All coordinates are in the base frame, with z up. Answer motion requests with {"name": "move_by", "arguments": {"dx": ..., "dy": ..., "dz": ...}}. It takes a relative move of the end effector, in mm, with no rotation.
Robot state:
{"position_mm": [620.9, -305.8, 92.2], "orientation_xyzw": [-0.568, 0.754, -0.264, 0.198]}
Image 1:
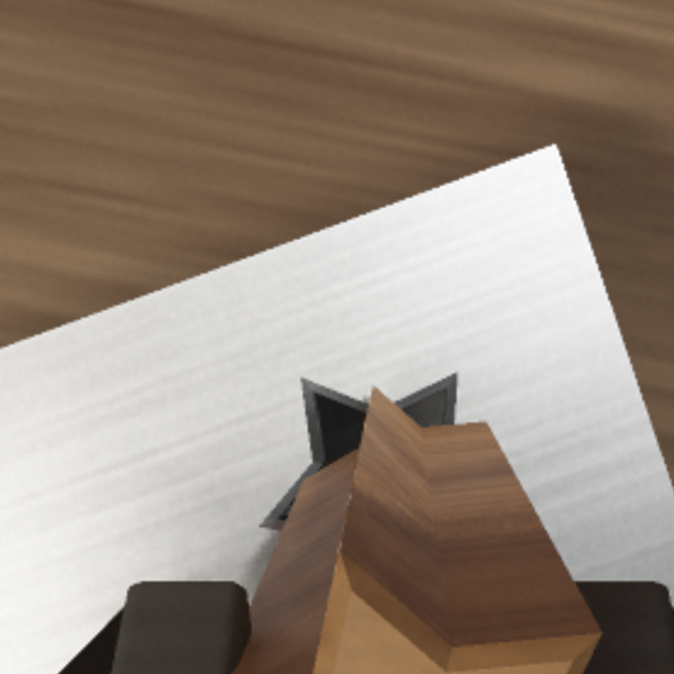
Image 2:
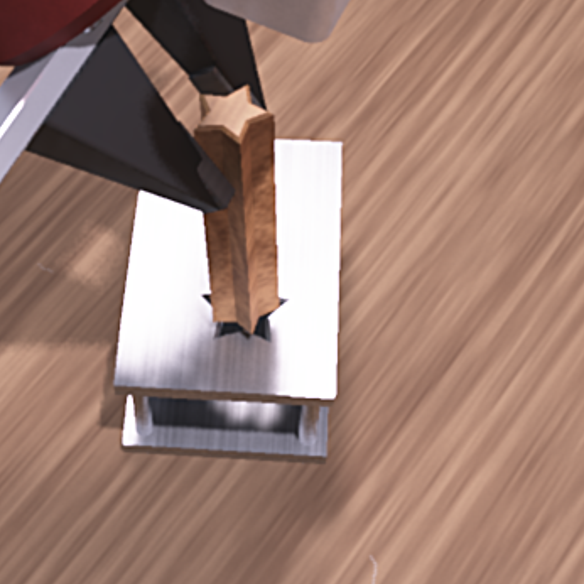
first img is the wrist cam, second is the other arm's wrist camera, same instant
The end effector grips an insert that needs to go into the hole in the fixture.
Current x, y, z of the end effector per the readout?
[620.9, -305.8, 92.2]
